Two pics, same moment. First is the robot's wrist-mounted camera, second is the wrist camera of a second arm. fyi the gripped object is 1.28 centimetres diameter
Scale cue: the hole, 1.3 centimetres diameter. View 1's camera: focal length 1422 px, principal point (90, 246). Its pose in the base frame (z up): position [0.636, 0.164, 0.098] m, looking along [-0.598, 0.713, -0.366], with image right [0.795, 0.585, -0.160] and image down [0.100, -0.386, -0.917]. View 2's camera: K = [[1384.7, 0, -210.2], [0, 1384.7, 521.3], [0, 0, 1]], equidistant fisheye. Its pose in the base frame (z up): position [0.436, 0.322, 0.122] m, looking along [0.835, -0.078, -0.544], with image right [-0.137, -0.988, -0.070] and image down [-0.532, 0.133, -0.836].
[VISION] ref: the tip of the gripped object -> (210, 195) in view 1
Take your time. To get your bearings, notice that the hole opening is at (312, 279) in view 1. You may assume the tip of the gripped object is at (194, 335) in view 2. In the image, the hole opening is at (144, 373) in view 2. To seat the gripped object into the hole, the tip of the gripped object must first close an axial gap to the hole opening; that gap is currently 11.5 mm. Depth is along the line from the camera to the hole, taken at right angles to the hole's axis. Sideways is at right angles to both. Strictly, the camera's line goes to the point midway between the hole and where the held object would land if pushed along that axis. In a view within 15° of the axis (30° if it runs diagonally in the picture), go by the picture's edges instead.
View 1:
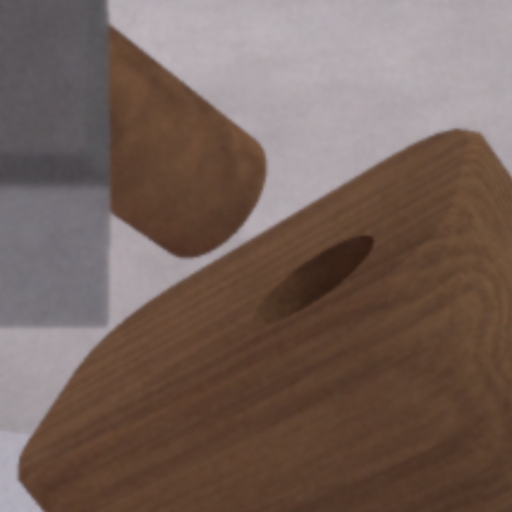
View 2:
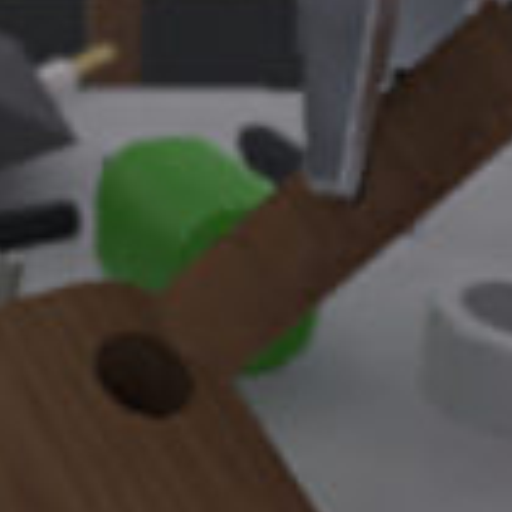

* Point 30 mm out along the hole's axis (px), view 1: (113, 9)
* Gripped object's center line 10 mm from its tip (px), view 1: (134, 139)
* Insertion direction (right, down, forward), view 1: [0.60, 0.79, 0.15]
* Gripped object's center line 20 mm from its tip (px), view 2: (325, 223)
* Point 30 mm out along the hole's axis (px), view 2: (243, 207)
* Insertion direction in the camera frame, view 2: [-0.15, 0.50, 0.85]
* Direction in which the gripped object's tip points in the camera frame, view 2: [-0.60, 0.55, 0.58]
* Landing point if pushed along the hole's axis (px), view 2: (158, 393)
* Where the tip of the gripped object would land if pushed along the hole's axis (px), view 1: (285, 295)
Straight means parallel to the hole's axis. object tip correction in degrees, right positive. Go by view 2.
17
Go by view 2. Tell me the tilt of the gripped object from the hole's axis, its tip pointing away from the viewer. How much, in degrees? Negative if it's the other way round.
-26
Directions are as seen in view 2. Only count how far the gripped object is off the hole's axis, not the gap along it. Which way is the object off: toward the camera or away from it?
Toward the camera, 1.5 mm.
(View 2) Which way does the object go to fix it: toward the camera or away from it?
Away from the camera, 1.5 mm.
